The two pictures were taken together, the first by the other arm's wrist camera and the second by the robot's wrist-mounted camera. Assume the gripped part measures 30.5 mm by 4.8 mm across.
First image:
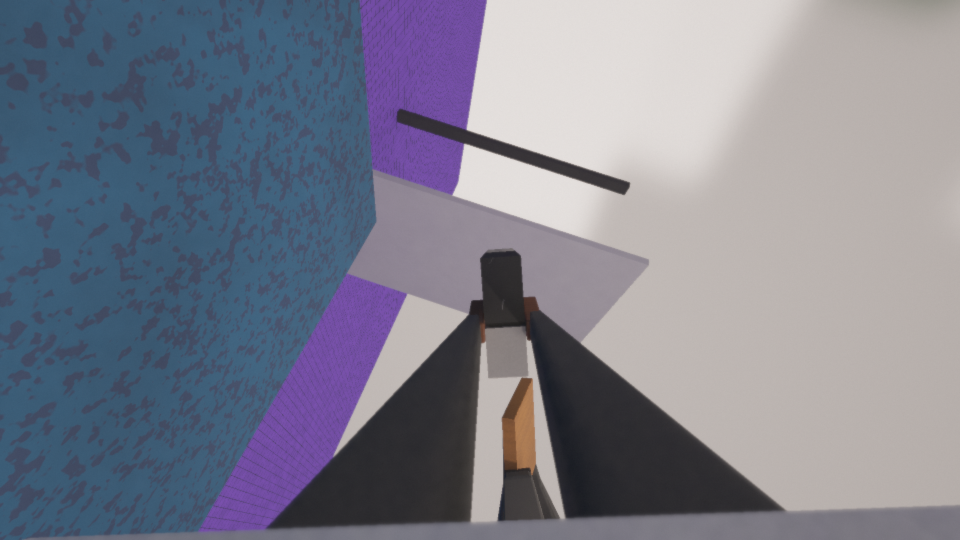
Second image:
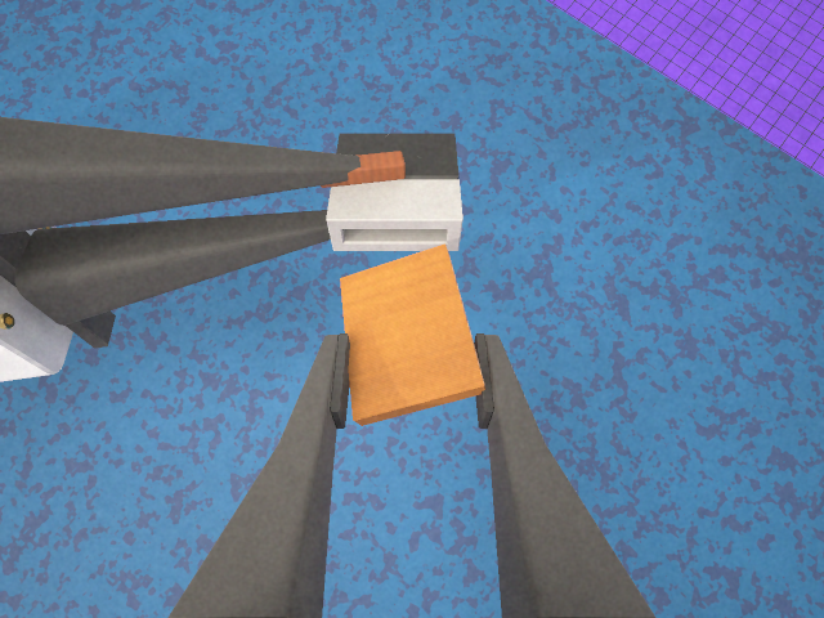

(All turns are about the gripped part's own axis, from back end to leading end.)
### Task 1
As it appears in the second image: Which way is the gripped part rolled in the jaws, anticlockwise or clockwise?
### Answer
Anticlockwise
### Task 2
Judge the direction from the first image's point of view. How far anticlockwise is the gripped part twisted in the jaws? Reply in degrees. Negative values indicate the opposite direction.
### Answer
-17
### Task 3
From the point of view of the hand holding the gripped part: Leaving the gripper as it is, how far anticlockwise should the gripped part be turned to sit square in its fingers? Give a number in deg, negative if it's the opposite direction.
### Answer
-17
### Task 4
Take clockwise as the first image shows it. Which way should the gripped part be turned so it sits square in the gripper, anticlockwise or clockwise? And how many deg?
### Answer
17° anticlockwise
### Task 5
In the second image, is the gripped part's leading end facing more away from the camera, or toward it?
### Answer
Away
